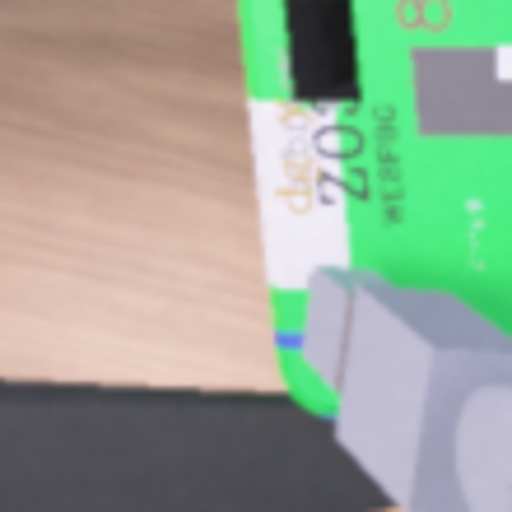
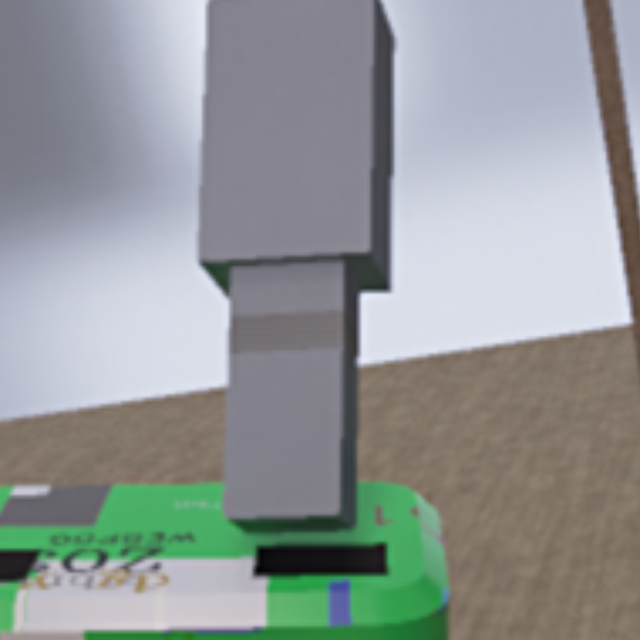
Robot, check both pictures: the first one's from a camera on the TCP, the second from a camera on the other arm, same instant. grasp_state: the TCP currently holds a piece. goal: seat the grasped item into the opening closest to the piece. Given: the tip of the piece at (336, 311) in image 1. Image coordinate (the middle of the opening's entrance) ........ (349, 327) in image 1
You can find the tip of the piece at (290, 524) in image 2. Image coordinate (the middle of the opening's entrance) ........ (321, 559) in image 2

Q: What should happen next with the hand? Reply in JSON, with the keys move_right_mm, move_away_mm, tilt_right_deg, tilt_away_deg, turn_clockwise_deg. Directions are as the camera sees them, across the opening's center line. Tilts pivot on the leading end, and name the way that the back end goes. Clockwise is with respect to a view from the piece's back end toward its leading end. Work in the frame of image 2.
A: {"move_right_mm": 2.1, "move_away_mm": -0.1, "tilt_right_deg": -3, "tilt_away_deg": -33, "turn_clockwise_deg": -13}

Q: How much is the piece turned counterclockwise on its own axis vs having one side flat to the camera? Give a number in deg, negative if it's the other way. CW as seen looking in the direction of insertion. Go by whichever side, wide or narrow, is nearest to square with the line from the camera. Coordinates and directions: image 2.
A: -16
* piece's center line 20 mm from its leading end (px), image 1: (398, 368)
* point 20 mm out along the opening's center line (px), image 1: (261, 386)
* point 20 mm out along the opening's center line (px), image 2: (311, 277)
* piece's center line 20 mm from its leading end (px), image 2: (297, 257)
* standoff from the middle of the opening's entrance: 2.7 mm
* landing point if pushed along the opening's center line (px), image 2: (291, 560)
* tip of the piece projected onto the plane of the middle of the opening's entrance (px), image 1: (346, 304)

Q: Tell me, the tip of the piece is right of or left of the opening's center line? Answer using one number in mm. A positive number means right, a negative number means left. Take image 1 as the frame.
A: 0.0

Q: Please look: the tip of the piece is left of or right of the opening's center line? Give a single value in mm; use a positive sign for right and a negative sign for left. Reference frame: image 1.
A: 0.0
